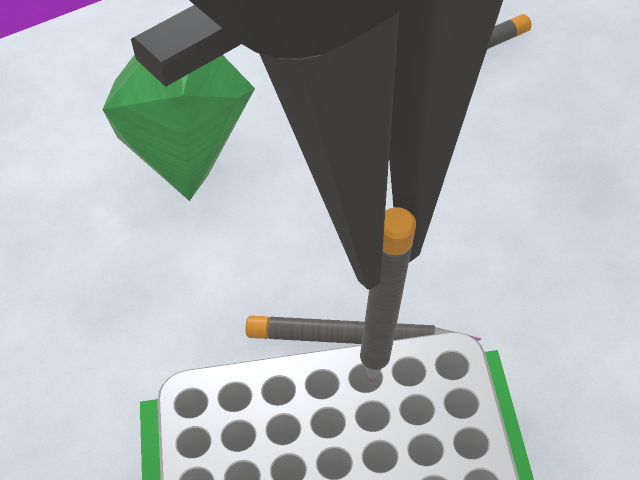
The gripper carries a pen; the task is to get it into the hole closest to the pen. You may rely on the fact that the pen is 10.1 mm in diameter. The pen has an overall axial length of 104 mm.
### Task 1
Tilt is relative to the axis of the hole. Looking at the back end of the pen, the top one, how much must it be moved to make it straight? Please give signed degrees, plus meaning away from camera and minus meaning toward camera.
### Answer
+7.4°
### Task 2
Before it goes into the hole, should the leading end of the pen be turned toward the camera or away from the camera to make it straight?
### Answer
toward
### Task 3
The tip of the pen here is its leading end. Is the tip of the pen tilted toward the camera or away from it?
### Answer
away
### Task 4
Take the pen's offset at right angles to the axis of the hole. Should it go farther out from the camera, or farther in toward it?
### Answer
Farther out from the camera, 2.4 mm.
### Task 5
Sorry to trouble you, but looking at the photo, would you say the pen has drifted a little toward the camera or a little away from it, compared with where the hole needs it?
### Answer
toward
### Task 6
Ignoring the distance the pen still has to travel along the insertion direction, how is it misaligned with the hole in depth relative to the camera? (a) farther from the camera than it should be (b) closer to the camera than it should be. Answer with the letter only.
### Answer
b
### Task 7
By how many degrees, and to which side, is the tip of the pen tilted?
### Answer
4.9° to the left
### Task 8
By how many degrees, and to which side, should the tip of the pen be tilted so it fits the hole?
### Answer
4.9° to the right
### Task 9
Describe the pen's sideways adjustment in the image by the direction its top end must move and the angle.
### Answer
Left, 4.9°
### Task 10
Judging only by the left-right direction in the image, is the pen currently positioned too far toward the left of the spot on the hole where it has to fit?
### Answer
No
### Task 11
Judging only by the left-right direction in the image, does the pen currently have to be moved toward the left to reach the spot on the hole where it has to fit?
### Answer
Yes
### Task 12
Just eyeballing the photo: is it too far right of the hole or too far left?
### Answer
It's too far right.
